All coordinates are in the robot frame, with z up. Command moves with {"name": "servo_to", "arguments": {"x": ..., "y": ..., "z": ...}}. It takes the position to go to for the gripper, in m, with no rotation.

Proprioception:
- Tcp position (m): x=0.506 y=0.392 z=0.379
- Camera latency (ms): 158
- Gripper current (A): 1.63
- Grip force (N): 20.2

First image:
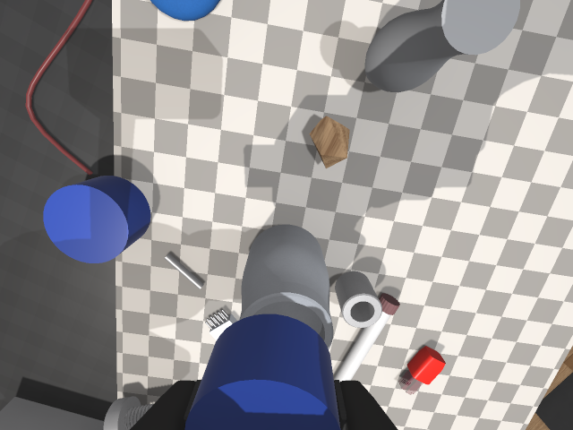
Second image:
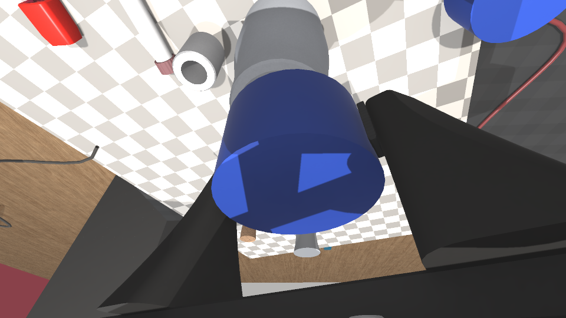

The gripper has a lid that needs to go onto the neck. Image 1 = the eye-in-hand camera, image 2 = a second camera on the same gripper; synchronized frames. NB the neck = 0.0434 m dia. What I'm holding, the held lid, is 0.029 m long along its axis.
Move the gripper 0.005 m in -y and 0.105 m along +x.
{"name": "servo_to", "arguments": {"x": 0.611, "y": 0.387, "z": 0.379}}
